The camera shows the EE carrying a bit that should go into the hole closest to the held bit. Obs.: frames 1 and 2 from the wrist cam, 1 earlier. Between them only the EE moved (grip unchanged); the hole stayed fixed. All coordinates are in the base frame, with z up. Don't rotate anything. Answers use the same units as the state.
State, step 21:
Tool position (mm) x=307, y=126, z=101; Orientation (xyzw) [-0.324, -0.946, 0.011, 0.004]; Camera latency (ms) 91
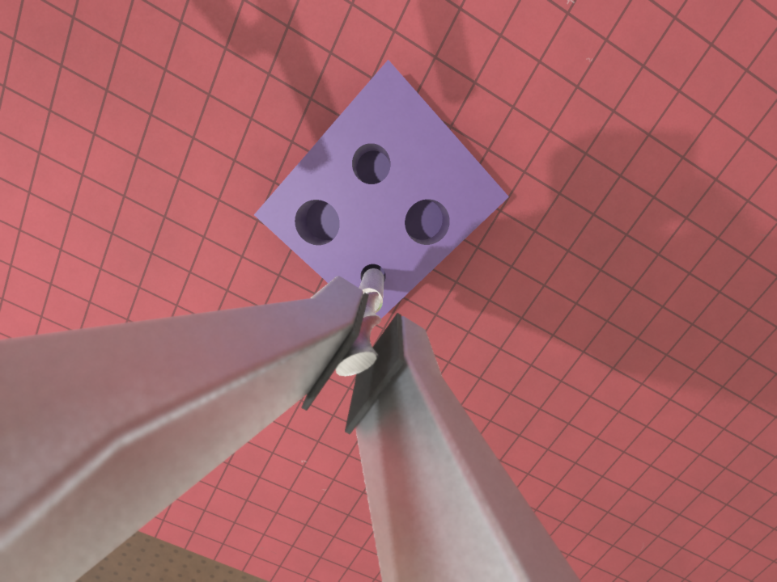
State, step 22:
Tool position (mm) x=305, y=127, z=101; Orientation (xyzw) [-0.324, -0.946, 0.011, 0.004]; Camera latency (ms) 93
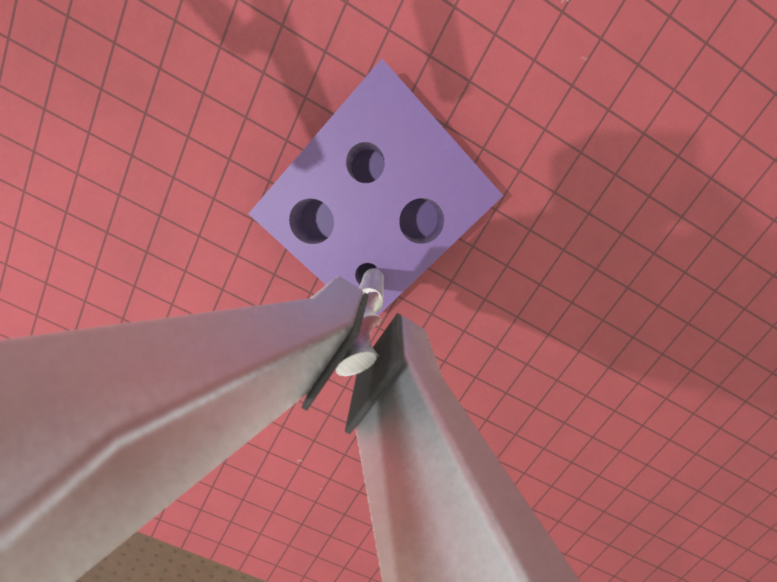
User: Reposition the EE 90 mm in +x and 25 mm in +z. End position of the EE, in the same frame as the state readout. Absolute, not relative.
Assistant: x=395, y=127, z=126
